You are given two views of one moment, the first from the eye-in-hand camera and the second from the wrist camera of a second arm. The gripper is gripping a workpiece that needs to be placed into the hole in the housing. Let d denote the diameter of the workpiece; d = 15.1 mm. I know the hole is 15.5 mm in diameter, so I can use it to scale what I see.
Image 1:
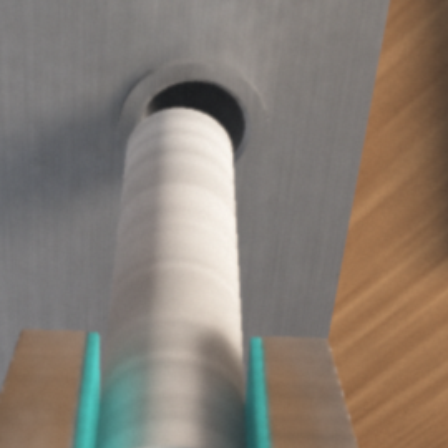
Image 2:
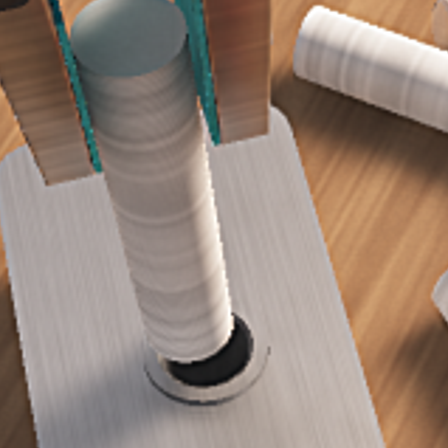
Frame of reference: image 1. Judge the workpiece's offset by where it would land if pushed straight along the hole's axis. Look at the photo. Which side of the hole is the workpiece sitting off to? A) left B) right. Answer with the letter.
A
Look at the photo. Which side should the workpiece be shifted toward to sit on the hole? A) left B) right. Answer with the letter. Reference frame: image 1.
B
